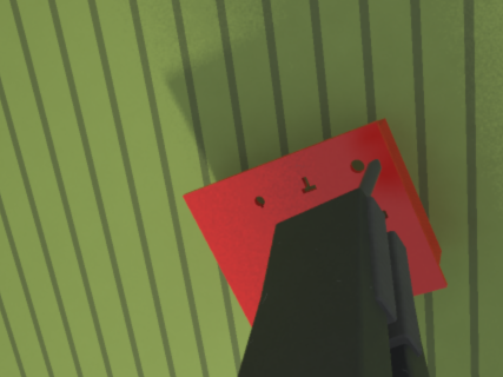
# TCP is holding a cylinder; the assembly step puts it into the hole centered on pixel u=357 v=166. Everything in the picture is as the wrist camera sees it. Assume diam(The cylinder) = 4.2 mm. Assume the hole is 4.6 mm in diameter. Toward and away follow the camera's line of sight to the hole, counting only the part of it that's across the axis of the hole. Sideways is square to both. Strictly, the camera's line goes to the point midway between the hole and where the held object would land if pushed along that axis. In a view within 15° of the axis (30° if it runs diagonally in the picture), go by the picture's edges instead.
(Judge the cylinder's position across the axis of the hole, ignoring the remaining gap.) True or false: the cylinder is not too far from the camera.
True

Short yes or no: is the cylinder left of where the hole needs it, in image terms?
No

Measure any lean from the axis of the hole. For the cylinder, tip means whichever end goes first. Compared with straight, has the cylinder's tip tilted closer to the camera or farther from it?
Closer to the camera.

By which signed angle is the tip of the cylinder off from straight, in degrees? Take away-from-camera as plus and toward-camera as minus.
-24.0°
